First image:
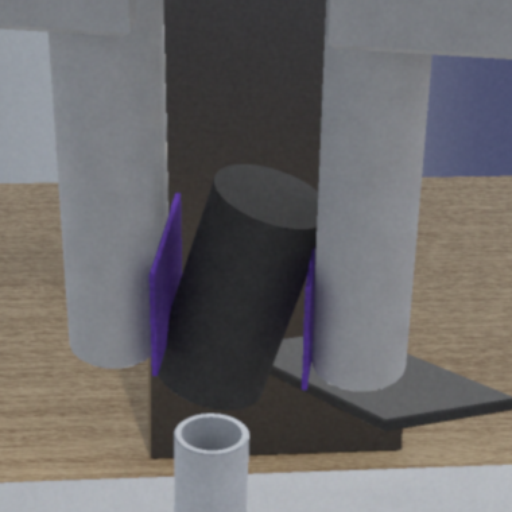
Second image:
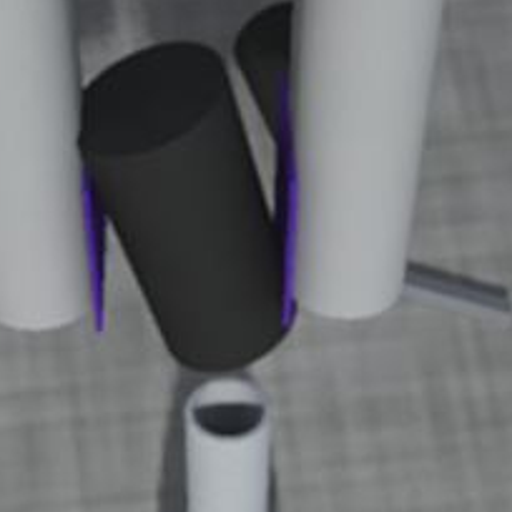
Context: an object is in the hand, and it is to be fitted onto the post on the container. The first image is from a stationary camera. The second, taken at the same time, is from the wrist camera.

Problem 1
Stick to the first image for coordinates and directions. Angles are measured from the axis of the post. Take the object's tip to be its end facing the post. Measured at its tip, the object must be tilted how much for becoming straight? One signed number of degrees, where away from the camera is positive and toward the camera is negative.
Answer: -3°
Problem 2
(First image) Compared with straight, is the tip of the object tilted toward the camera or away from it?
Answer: The tip is tilted 3° away from the camera.
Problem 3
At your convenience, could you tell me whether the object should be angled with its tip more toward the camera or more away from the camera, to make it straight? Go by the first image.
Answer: Toward
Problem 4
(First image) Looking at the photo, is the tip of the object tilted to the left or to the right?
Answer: To the left.
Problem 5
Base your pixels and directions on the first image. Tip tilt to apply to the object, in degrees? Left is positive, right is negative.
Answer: -16°
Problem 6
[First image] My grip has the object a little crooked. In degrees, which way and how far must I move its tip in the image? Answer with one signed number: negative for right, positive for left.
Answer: -16°
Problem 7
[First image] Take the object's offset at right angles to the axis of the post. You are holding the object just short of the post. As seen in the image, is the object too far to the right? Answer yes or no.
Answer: No
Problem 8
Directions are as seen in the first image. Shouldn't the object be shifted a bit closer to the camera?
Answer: No
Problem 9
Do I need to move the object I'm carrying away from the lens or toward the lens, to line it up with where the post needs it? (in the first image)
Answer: I need to move it away from the lens.
